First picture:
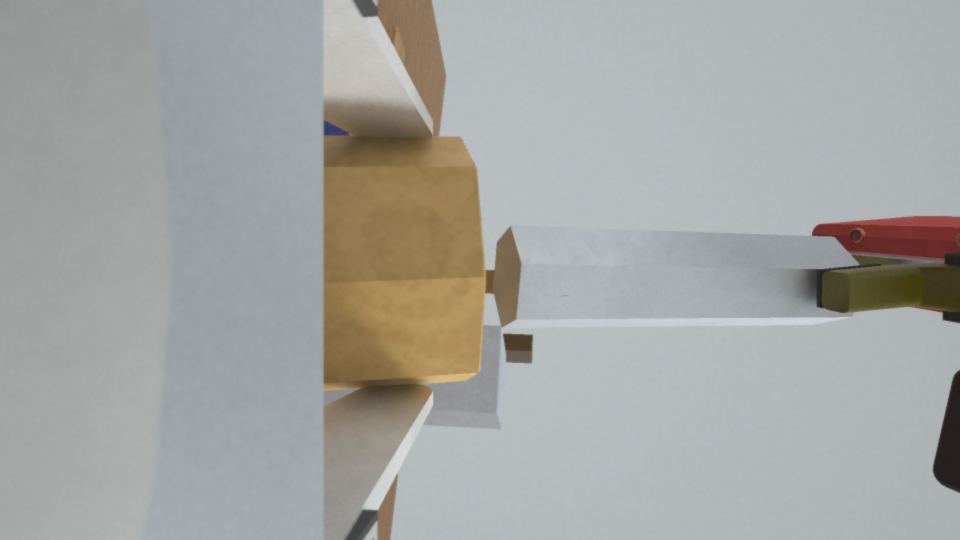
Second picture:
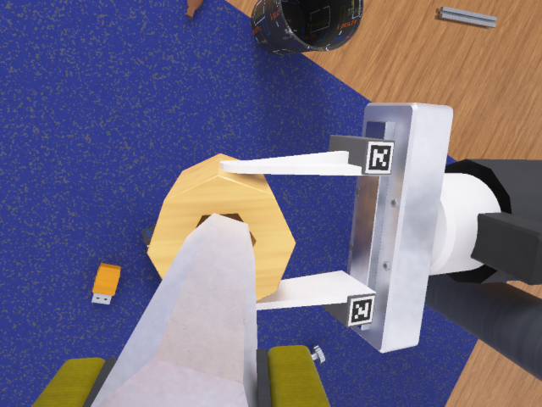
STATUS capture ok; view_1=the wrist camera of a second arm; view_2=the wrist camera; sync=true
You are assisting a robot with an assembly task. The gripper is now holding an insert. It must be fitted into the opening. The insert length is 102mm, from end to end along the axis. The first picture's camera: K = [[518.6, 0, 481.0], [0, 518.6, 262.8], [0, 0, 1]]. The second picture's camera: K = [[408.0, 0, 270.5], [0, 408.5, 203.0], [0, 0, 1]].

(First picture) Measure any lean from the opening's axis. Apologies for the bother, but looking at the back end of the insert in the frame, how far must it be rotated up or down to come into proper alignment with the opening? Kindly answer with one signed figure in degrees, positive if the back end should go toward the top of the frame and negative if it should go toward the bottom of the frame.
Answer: +3°

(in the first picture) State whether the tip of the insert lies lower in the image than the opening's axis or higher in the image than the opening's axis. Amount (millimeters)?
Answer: 2 mm lower

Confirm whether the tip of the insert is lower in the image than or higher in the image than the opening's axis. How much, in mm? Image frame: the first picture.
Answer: 2 mm lower

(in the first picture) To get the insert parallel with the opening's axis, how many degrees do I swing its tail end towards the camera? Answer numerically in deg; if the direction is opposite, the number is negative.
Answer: 4

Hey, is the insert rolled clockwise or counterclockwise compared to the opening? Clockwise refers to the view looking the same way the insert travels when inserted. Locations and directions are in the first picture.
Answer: Clockwise
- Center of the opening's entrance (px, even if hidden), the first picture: (464, 270)
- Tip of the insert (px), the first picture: (505, 278)
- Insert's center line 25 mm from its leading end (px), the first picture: (593, 279)
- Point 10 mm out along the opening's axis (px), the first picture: (502, 269)
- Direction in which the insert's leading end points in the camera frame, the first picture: [-0.97, -0.02, -0.23]
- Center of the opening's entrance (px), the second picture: (221, 243)
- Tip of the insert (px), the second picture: (221, 246)
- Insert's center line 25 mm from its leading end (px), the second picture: (216, 268)
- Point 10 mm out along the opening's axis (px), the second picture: (221, 251)
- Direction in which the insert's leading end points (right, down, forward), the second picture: [-0.05, -0.19, 0.98]
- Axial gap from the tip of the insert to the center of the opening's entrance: 11 mm
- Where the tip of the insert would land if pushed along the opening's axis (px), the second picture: (221, 237)
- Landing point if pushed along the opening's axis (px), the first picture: (465, 279)

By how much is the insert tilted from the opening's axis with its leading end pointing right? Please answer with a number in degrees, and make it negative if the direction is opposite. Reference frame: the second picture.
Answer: 3

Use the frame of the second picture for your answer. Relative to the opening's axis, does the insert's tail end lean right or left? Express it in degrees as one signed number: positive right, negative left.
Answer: -3
